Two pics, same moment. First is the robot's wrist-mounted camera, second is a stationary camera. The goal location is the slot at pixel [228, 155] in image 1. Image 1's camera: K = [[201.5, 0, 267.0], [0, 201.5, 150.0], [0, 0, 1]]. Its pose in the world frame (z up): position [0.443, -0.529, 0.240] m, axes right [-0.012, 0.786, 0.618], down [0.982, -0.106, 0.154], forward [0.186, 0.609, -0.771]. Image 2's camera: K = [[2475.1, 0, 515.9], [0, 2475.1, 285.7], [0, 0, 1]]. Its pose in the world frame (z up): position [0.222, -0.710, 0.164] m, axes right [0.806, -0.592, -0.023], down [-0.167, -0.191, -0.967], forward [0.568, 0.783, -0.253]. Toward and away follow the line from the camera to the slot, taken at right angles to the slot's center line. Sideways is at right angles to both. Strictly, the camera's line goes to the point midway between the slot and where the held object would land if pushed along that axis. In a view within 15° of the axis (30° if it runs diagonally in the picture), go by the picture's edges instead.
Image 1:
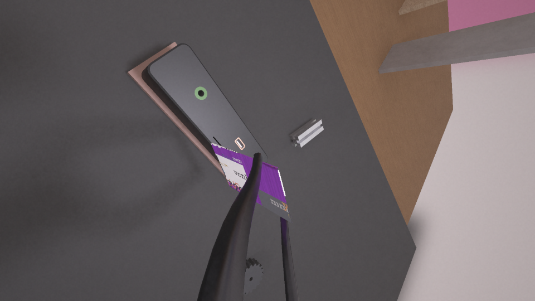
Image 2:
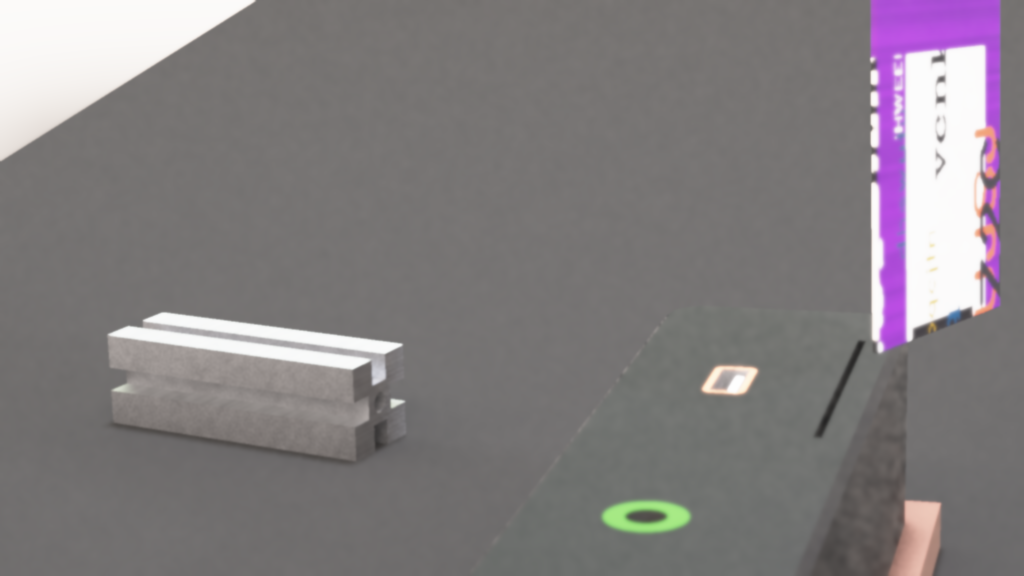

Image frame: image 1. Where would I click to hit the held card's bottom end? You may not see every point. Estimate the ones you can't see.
(221, 165)
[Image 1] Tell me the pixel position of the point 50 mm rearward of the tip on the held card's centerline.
(253, 181)
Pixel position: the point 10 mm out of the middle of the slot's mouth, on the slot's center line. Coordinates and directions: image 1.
(233, 156)
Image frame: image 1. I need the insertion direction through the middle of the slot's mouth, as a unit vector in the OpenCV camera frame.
[-0.62, -0.15, 0.77]
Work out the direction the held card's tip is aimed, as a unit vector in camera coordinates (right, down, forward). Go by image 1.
[-0.69, -0.21, 0.69]
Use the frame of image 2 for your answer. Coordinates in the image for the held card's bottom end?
(940, 328)
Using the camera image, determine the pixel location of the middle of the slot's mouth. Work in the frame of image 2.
(841, 386)
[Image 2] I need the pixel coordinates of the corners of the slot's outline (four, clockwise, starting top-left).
(857, 342), (865, 342), (822, 435), (814, 435)
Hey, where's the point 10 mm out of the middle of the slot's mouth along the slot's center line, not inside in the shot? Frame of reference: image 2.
(841, 326)
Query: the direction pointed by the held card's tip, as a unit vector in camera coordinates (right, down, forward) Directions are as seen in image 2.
[0.02, 0.99, 0.13]
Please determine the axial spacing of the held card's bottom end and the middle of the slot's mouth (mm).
11.6 mm
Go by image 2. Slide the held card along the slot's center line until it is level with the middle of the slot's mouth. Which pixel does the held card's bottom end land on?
(938, 398)
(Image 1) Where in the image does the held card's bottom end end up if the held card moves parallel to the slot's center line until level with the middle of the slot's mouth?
(216, 163)
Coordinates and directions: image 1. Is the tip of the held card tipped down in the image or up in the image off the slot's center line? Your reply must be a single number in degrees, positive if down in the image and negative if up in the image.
-1
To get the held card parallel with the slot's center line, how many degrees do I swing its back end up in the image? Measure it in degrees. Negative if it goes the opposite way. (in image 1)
1
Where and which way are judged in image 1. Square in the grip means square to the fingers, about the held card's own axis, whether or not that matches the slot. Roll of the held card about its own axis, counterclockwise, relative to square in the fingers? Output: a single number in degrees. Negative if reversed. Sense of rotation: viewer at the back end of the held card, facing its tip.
-2
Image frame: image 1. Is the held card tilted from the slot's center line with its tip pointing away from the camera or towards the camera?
towards
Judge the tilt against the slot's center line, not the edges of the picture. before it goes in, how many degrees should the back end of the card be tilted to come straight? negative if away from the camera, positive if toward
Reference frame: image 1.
+7°
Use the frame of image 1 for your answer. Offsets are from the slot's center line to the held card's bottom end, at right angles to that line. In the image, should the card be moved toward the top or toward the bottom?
Top
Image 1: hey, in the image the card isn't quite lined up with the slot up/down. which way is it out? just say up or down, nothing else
down
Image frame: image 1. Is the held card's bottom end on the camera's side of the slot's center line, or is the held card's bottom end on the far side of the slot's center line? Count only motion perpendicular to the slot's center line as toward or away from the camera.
camera's side
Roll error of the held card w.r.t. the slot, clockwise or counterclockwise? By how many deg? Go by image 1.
clockwise, 15 degrees
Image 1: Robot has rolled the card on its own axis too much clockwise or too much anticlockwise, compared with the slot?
clockwise
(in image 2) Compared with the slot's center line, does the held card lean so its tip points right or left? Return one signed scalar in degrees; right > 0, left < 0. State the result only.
1
